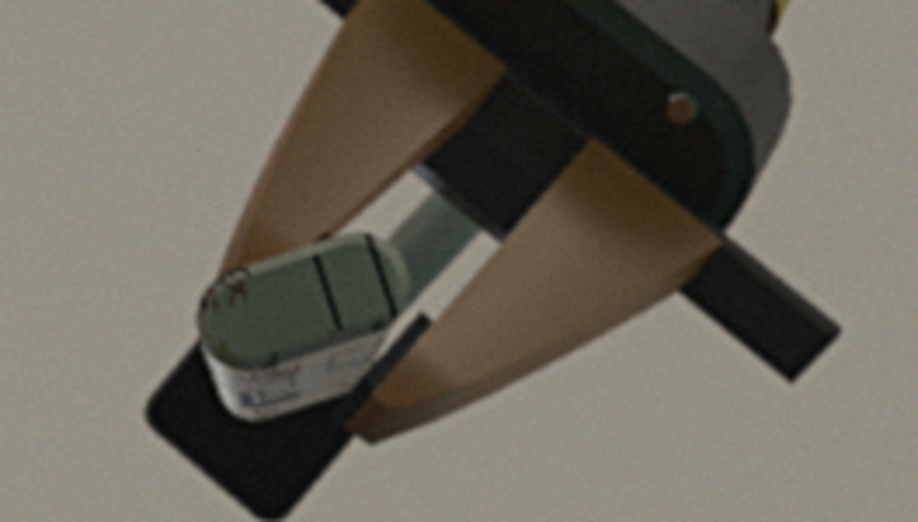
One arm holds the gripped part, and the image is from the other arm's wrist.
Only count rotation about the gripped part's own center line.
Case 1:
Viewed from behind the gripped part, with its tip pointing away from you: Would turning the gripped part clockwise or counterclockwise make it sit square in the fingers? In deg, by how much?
Clockwise, 32°
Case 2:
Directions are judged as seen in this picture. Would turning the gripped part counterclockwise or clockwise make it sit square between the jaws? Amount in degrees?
Counterclockwise, 32°
